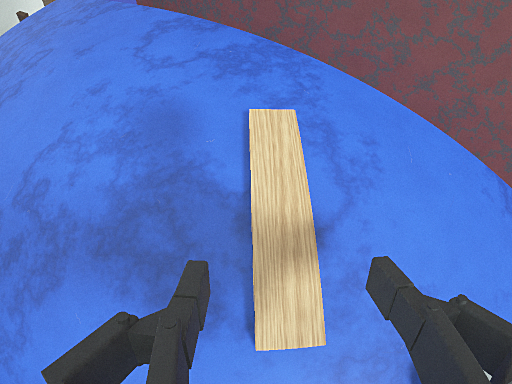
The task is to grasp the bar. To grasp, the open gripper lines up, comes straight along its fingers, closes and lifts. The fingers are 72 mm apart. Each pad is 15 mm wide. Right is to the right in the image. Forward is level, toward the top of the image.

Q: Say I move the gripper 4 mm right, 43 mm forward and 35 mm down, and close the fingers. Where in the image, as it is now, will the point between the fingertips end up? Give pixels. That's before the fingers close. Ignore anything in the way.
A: (285, 220)

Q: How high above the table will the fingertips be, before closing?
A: 21 mm

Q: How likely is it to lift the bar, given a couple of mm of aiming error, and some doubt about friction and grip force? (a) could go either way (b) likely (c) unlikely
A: a

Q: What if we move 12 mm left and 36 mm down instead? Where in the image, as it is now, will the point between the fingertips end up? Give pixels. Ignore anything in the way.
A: (261, 290)

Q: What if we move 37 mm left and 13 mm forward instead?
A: (209, 249)

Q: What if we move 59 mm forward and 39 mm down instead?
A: (278, 200)

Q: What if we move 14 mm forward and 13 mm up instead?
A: (296, 236)

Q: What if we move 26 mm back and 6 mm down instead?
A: (292, 337)

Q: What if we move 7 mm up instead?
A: (295, 275)

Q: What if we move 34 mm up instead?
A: (309, 257)

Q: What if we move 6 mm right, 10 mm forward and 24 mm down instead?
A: (295, 268)
